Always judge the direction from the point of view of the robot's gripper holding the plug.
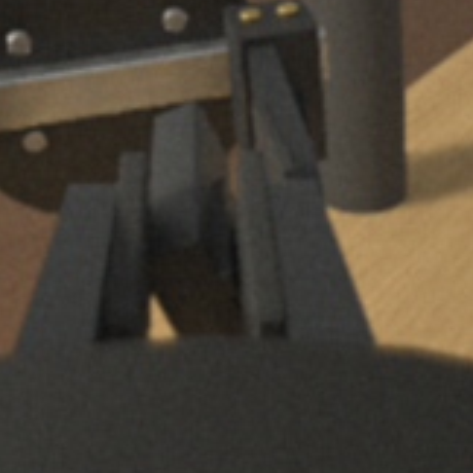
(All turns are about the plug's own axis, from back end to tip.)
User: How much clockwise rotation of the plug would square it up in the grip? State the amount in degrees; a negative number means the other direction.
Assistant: 26

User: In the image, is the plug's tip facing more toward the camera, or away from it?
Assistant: Away
